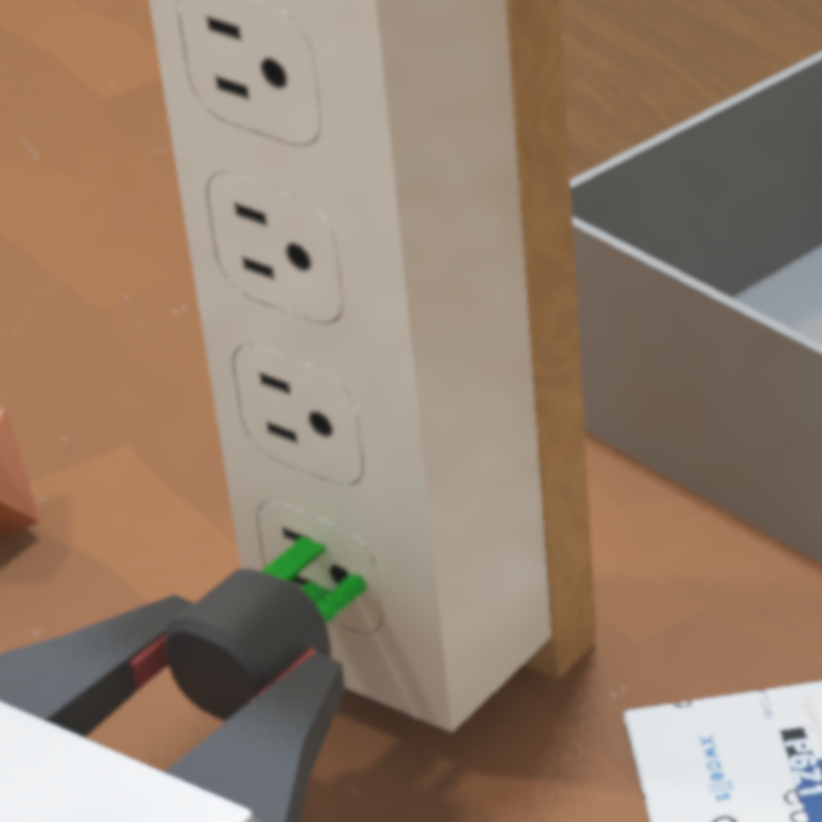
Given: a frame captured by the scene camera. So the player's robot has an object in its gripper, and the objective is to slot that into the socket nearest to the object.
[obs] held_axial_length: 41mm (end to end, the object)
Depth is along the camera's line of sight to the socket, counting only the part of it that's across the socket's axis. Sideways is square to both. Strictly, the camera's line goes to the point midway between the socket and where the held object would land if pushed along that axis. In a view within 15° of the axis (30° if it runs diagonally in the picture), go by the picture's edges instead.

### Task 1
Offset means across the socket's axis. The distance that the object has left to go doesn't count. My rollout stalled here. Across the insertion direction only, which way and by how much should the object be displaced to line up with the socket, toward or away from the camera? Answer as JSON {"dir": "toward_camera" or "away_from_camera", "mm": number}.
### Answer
{"dir": "away_from_camera", "mm": 4.3}
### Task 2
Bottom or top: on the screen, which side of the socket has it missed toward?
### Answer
bottom
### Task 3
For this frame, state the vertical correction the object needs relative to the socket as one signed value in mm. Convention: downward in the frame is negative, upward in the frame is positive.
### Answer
+3.4 mm
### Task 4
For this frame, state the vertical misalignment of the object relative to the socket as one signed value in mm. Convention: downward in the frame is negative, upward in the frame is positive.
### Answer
-3.4 mm
